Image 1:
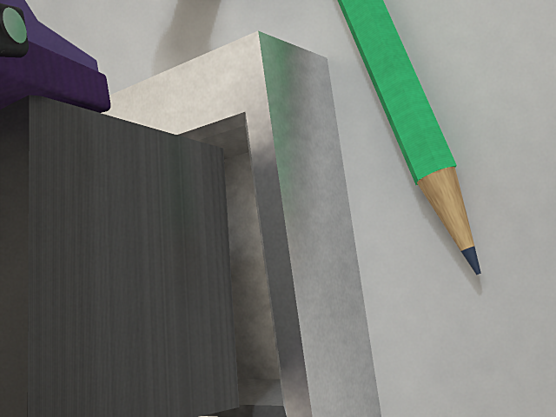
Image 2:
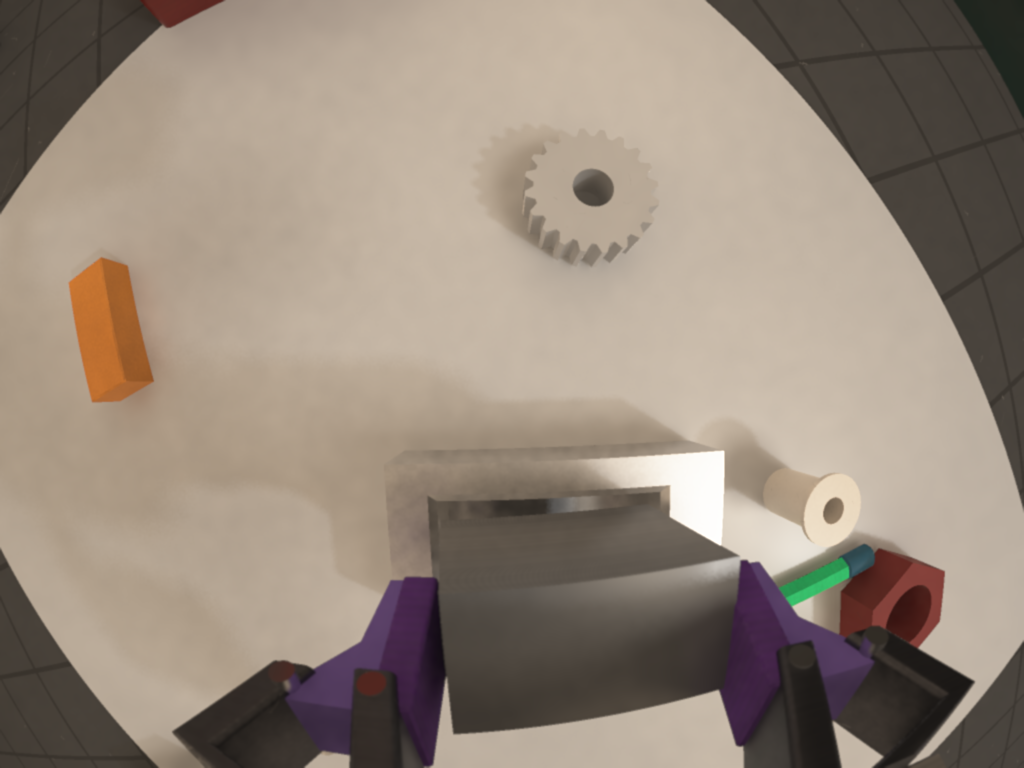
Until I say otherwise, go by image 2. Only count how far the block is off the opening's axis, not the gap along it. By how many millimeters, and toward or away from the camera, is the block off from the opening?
0.9 mm toward the camera.
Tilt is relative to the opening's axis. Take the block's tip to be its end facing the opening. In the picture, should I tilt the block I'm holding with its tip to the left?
No
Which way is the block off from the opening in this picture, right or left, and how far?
Left, 1.0 mm
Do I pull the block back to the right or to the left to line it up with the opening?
right
